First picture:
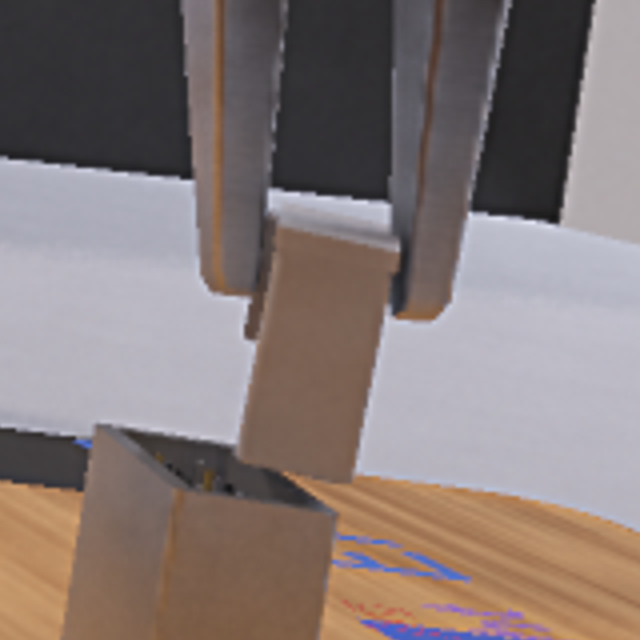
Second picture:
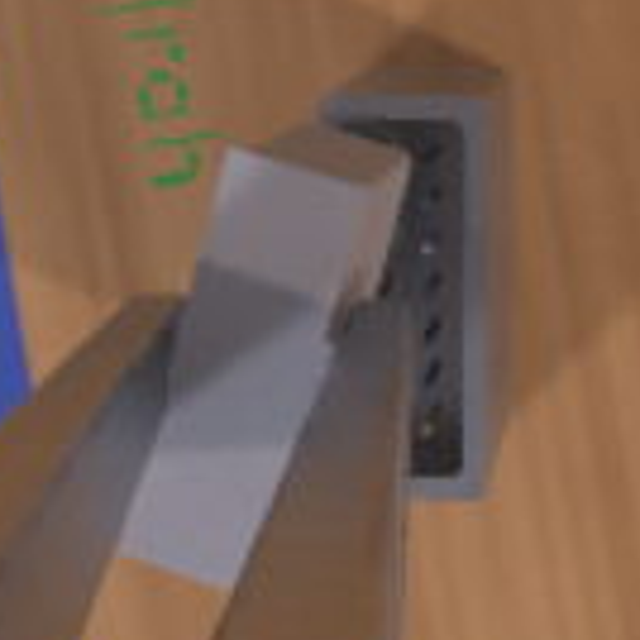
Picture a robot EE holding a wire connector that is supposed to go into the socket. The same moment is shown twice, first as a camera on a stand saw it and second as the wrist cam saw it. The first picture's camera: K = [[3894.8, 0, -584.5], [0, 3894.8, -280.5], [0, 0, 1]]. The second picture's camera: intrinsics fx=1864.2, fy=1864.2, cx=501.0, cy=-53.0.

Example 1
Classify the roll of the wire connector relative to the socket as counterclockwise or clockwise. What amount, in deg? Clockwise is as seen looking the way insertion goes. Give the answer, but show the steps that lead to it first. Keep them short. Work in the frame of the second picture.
Across its leading end, its midline runs from [253, 288] to [367, 324]
Matched to the socket, that would run from [251, 304] to [369, 309]
So it's rolled about 15° clockwise
Answer: 15 deg clockwise
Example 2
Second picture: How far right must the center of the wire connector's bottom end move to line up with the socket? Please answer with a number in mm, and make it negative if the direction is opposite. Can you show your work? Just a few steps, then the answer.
Leading end at [310, 306], socket at [401, 298]
Gap along the axis ≈ 2.6 mm
Pushed straight in, it lands at [316, 299]
Its miss has a component of 85.6 px left
Scale that way ≈ 10.8 px/mm
Offset = 85.6 / 10.8 = 7.9 mm
Answer: 7.9
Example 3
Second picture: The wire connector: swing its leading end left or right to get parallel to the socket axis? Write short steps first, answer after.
Leading end at [310, 306]
20 mm back along its center line: [249, 365]
If it were straight, that would be at [257, 367]
The difference has a component of 8.7 px left
At about 12.32 px/mm, that's 8.7 / 12.32 = 0.7 mm
Its back end leans asin(0.7 / 20) = 2° that way, so its leading end points right
Answer: left
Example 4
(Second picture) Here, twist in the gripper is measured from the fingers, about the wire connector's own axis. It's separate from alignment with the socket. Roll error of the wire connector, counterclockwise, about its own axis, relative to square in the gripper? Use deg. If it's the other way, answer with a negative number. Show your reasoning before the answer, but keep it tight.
Across its leading end, its midline runs from [253, 288] to [367, 324]
Square in the fingers, that would run from [251, 304] to [369, 309]
So it's rolled about 15° clockwise
Answer: -15
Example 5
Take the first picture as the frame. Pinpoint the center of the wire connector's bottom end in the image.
[294, 452]
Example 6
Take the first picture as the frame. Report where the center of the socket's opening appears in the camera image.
[211, 466]
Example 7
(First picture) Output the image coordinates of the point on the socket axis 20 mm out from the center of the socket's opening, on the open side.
[243, 262]
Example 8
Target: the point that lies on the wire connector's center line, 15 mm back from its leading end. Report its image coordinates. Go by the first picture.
[324, 300]
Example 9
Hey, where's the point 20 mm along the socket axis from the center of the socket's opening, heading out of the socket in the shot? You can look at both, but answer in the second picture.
[361, 357]
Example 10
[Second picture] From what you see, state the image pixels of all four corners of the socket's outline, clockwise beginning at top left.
[339, 117], [465, 119], [463, 479], [339, 474]
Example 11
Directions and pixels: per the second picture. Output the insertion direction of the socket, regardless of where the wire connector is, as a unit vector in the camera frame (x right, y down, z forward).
[0.11, -0.05, 0.99]
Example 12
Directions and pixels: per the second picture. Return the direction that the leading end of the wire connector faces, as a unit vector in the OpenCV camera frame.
[0.14, -0.04, 0.99]
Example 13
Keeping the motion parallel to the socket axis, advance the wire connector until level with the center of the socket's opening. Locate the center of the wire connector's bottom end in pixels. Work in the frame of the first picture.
[290, 478]
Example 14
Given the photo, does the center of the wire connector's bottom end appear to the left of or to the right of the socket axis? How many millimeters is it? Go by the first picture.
7.5 mm right
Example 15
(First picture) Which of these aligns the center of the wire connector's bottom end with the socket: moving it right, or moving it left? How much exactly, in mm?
7.5 mm left
